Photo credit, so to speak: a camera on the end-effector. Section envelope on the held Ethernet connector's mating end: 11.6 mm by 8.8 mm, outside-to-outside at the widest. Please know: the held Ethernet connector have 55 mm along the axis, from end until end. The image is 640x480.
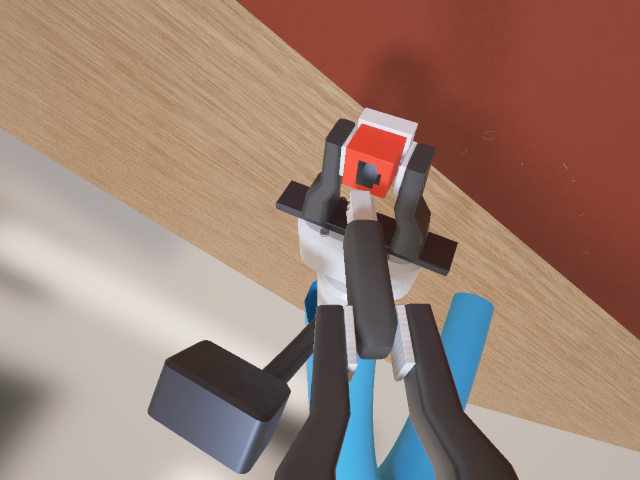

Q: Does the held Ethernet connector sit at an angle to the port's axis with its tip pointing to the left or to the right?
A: left
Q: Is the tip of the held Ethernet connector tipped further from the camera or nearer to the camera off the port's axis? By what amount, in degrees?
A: 9 degrees further
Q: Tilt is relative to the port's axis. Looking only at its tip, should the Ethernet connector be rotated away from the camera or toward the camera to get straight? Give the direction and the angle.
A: Toward the camera, 9°
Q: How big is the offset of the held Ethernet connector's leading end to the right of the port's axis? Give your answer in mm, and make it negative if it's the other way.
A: 2.0
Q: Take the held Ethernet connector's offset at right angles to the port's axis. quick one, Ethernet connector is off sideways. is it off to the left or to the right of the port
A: to the right
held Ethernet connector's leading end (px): x=357, y=201
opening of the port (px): x=365, y=175
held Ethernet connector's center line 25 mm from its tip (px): x=364, y=259
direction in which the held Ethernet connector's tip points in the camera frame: [-0.02, -0.81, 0.59]
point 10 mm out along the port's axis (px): x=355, y=192
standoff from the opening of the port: 13.1 mm
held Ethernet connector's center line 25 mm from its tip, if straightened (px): x=328, y=254
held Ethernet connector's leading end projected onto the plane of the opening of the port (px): x=370, y=177
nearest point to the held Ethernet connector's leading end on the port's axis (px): x=352, y=198
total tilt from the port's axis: 27 degrees
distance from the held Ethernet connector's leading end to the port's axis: 2.0 mm
